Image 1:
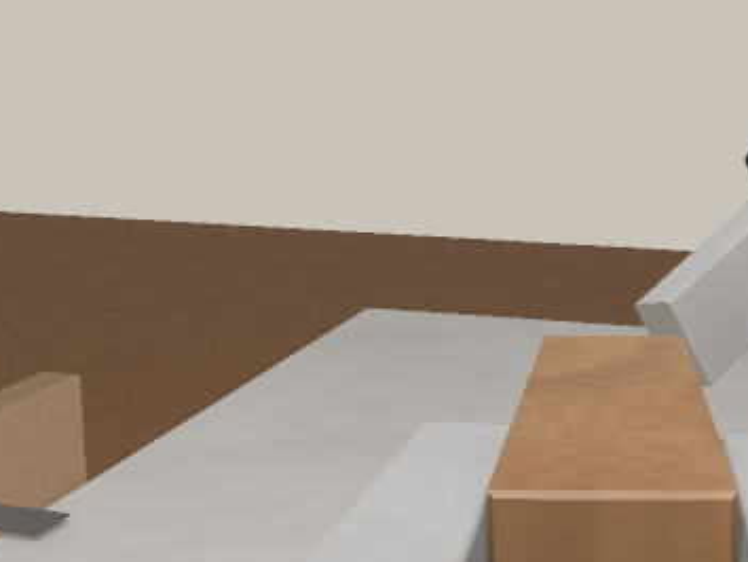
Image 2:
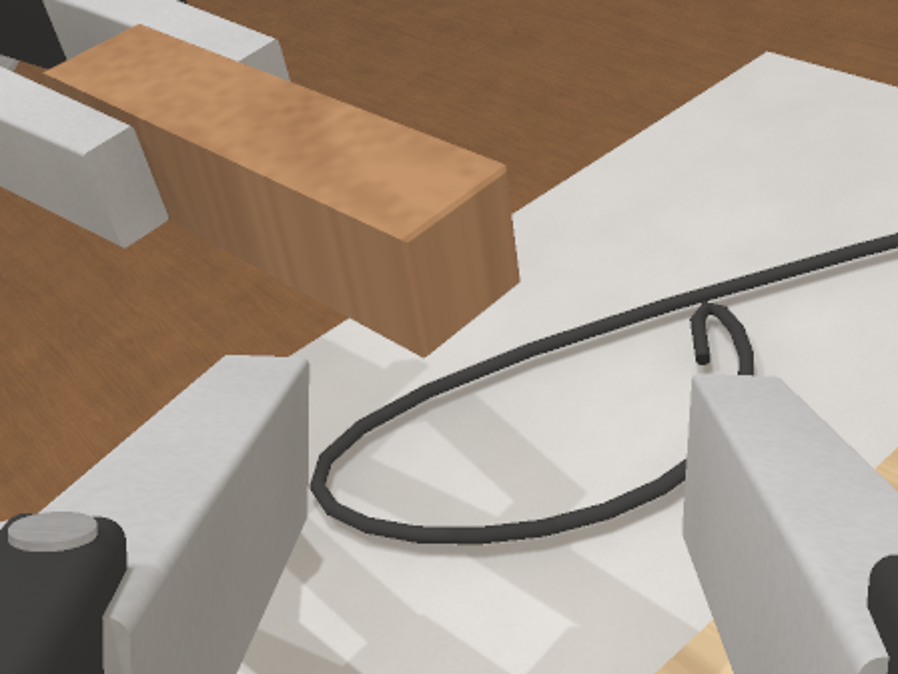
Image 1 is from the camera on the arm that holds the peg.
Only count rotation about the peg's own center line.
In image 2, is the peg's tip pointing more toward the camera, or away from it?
toward
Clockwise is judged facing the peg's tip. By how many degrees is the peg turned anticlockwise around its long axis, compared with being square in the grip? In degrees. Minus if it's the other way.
-2
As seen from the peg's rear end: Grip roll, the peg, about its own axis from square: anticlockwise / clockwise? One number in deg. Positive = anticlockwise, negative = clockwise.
2
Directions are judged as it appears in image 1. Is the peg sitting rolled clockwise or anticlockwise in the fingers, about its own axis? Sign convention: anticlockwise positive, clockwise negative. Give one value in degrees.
2
